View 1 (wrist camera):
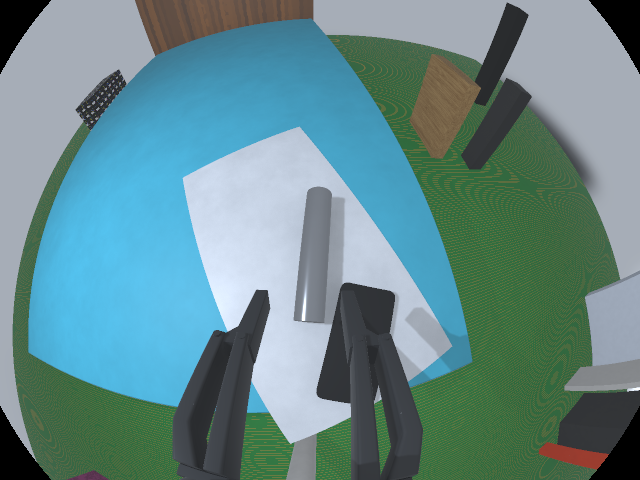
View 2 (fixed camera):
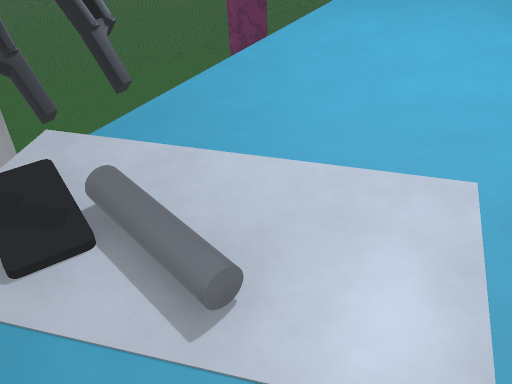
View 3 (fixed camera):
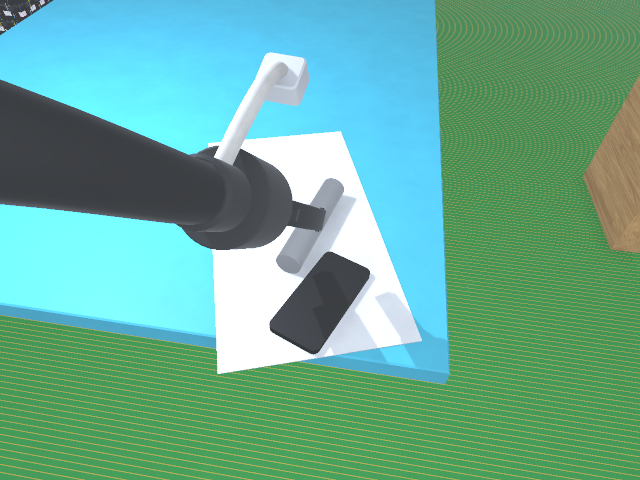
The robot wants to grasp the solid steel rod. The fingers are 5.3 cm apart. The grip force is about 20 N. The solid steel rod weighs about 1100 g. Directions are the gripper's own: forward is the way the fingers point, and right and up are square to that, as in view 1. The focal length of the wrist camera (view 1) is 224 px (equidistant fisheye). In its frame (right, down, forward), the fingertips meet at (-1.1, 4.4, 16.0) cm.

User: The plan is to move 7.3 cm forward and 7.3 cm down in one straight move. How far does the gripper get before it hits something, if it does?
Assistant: About 8.2 cm

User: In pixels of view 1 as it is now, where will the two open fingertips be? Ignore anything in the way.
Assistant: (287, 312) and (332, 312)

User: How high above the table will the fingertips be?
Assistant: -0.7 cm
